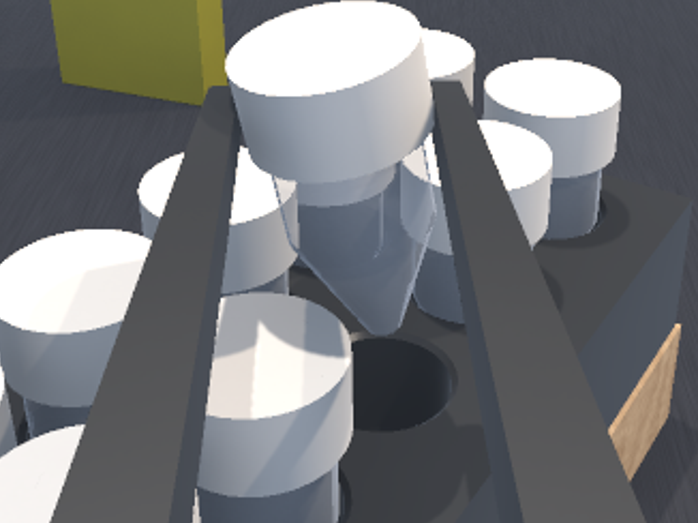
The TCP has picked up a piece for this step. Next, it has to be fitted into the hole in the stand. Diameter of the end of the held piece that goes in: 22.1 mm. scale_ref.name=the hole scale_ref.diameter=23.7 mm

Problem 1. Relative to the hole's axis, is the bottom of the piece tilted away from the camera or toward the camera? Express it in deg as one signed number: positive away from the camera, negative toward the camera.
3.6
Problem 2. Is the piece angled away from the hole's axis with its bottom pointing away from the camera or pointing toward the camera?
Away
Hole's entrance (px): (380, 377)
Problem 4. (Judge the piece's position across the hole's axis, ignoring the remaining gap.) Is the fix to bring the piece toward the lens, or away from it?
Away from the lens, 6.1 mm.
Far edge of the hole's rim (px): (380, 333)
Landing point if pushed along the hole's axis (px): (384, 402)
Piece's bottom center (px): (384, 323)
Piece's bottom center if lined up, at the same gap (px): (379, 299)
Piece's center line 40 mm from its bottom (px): (335, 101)
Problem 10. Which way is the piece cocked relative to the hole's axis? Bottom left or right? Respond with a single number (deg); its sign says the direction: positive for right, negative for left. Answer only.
9.5
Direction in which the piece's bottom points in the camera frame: [0.18, 0.85, 0.50]
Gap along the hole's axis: 15.8 mm
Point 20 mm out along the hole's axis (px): (379, 277)
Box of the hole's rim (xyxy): [308, 333, 451, 427]
